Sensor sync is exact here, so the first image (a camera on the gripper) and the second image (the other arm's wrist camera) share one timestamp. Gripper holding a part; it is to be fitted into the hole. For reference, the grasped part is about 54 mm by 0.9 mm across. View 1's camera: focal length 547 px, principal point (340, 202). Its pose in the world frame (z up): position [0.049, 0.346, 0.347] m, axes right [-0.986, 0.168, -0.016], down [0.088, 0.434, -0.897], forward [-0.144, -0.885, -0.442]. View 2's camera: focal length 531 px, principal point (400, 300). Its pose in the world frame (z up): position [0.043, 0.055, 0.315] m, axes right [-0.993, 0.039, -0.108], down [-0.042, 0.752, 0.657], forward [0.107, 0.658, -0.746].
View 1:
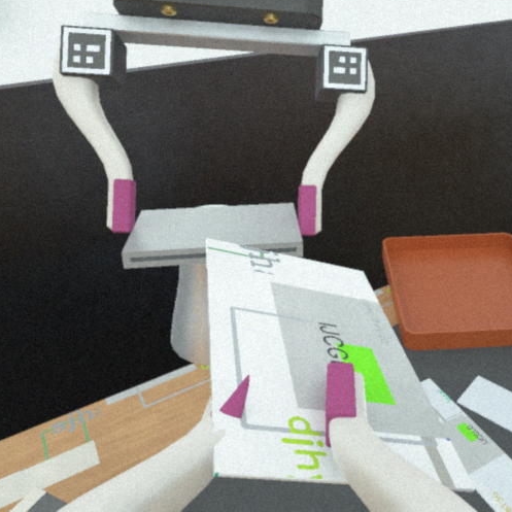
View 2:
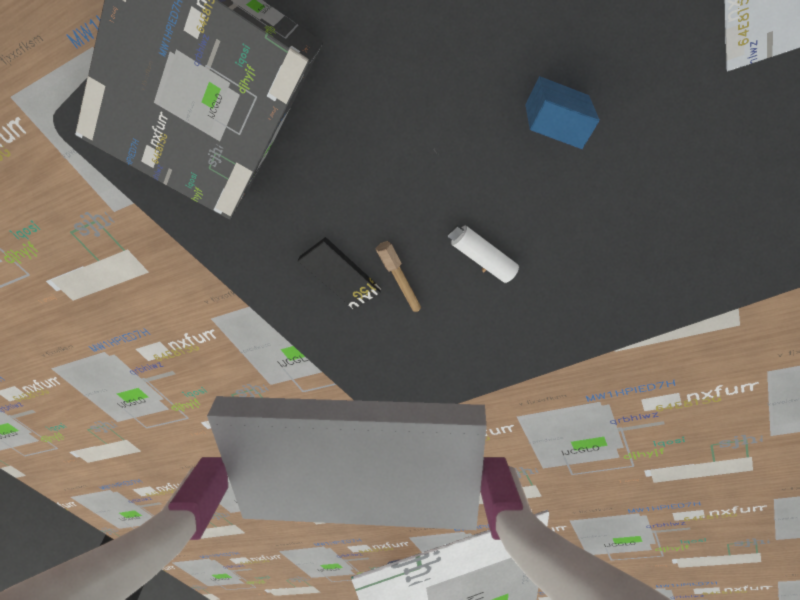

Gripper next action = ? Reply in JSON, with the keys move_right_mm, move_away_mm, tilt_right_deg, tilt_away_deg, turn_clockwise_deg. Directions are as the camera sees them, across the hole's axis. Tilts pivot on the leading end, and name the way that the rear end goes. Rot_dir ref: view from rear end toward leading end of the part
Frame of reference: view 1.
{"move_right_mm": -23.9, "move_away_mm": 2.2, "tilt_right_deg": -4, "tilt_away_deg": -4, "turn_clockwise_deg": -20}

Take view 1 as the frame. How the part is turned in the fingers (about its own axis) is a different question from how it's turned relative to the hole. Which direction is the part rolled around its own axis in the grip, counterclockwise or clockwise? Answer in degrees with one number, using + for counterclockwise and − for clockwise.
-21.2
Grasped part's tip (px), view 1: (288, 256)
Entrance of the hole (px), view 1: (215, 254)
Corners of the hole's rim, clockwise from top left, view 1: (131, 257), (294, 247), (294, 251), (132, 262)
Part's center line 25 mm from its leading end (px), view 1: (301, 299)
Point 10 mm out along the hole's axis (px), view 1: (213, 268)
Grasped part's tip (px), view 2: (452, 543)
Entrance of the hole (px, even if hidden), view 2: (359, 513)
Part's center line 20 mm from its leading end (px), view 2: (455, 577)
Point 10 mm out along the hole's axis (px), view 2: (362, 535)
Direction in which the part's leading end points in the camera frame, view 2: [-0.10, -0.77, -0.64]
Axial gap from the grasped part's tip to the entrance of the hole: 8.5 mm
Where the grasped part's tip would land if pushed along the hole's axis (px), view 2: (453, 524)
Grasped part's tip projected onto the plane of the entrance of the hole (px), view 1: (286, 245)

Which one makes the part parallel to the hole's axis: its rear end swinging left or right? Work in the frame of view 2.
Left

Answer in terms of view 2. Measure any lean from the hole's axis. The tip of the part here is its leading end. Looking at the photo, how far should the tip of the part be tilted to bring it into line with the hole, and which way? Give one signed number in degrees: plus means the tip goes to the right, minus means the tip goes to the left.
4.5°

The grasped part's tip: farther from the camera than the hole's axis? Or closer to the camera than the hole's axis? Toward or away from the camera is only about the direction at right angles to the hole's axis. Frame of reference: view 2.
Closer

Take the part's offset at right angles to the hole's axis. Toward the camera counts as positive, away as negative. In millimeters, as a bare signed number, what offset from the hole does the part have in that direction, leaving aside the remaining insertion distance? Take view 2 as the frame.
4.0

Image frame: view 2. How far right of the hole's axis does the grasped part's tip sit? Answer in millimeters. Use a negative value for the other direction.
23.6

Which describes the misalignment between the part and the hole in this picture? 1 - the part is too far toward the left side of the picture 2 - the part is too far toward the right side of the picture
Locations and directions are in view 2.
2
